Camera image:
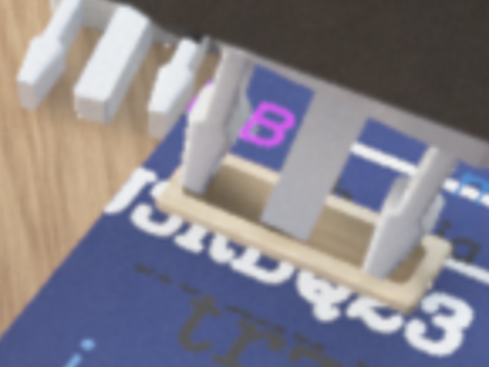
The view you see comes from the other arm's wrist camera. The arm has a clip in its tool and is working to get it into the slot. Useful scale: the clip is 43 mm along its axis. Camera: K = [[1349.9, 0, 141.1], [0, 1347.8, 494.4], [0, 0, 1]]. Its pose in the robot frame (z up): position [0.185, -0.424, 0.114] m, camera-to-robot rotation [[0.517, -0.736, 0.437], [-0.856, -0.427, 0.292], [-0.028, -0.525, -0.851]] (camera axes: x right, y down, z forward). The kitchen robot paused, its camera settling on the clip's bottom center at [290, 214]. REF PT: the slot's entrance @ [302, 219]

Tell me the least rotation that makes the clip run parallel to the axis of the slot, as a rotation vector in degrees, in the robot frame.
[-14, 0, 0]
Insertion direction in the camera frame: [0.03, 0.52, 0.85]
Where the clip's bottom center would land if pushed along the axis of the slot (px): [289, 234]
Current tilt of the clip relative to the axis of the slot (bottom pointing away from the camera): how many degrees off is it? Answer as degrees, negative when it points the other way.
6
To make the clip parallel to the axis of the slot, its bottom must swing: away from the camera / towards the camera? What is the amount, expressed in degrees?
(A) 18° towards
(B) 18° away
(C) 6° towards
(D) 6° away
C
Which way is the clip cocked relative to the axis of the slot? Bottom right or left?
Left
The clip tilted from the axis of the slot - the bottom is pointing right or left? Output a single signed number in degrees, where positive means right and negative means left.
-13
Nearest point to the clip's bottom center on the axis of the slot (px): [304, 199]
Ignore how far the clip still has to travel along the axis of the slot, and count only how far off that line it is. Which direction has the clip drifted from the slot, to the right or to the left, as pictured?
It has drifted to the left.
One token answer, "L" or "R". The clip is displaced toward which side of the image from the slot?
L
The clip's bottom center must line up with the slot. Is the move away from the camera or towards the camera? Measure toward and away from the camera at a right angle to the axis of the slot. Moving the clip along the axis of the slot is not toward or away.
Away
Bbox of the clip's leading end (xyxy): [179, 148, 401, 282]
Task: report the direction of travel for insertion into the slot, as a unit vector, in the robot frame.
[0.00, 0.00, -1.00]
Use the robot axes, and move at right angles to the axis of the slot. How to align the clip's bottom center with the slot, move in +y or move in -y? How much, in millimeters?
0.2 mm -y
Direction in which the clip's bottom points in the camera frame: [-0.18, 0.40, 0.90]
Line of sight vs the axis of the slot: 43°
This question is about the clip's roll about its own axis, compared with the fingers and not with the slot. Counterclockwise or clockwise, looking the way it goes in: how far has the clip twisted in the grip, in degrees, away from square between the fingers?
counterclockwise, 8 degrees
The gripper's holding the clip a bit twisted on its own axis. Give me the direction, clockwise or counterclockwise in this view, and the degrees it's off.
Counterclockwise, 8°
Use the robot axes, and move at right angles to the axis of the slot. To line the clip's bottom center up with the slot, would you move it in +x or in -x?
+x
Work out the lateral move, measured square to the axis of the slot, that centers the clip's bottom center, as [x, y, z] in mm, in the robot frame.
[2.9, -0.2, 0.0]
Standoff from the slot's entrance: 3.4 mm
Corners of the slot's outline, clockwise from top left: [206, 155], [431, 247], [405, 287], [177, 192]
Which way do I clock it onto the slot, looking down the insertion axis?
Clockwise
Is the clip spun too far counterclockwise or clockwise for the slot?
Counterclockwise
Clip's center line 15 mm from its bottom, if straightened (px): [300, 116]
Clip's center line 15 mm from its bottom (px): [329, 131]
